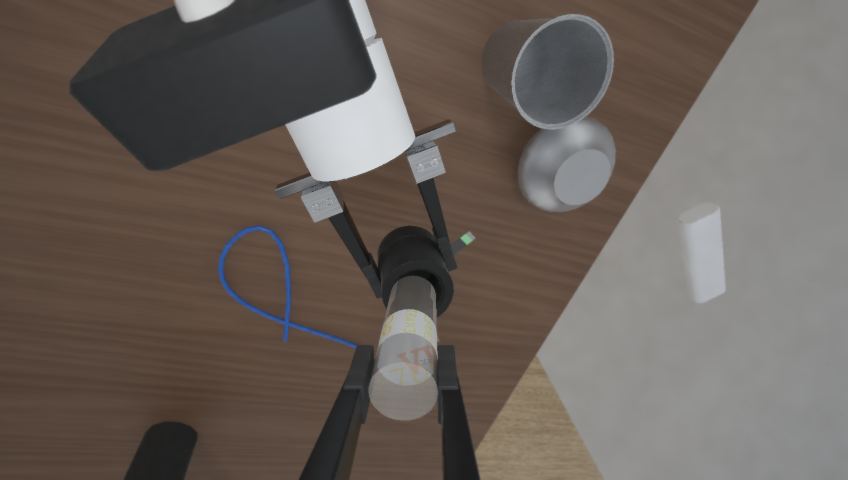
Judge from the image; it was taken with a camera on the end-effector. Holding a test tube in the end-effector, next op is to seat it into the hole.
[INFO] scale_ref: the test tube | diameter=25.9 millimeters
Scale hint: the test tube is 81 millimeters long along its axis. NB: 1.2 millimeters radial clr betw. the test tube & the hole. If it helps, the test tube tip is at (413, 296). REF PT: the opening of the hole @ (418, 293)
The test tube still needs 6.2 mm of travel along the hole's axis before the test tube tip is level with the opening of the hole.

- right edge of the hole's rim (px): (441, 287)
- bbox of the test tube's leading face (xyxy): [392, 277, 433, 314]
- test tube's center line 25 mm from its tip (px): (410, 317)
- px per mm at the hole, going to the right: 1.7
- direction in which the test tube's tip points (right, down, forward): [0.02, -0.30, 0.95]
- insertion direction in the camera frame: [-0.13, -0.36, 0.92]
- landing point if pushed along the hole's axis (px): (412, 290)
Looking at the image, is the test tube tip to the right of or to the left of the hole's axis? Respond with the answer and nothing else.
left
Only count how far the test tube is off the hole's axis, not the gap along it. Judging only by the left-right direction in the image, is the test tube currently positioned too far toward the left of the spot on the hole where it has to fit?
Yes
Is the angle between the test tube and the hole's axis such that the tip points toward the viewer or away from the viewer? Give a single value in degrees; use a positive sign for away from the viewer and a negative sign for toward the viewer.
5
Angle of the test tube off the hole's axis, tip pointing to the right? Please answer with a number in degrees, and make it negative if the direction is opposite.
8
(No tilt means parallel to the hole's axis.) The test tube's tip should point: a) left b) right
a
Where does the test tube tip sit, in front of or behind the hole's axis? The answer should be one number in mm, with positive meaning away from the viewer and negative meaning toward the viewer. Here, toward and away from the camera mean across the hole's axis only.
-2.6
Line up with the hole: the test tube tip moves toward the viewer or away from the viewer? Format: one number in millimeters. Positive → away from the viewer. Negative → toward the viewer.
2.6
